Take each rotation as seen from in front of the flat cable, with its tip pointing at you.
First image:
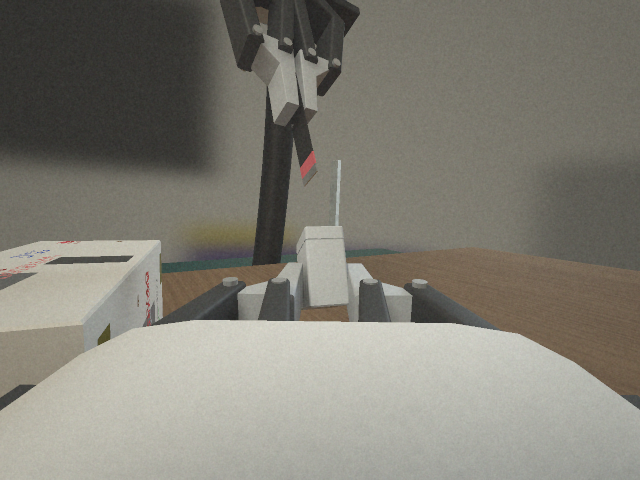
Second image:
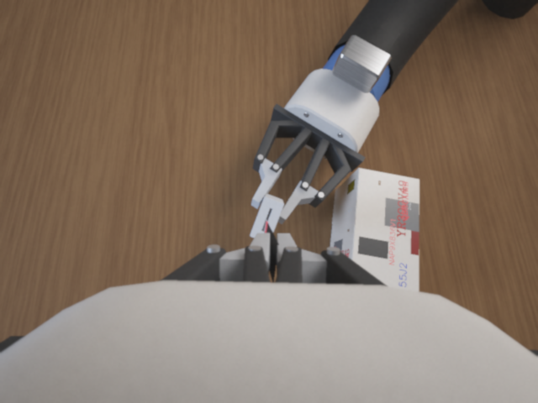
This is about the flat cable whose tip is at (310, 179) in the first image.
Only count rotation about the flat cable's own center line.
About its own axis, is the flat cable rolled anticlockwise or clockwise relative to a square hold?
anticlockwise
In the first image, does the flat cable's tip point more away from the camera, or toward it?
toward
